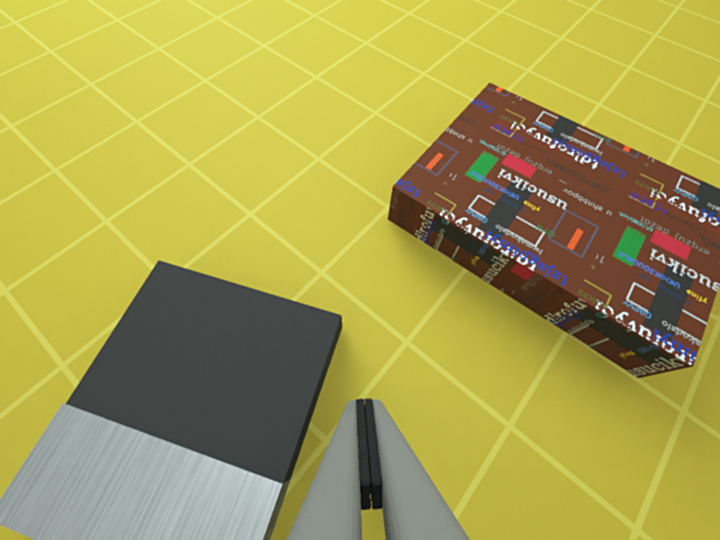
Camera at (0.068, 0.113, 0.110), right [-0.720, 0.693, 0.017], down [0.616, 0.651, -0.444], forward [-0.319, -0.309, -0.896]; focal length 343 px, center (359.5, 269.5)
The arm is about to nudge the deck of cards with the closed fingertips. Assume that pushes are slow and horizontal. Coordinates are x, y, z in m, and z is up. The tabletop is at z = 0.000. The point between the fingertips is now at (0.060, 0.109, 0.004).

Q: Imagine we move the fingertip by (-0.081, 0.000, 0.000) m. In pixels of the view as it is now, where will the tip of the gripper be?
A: (524, 241)

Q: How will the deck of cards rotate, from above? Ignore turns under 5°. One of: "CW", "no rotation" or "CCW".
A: no rotation
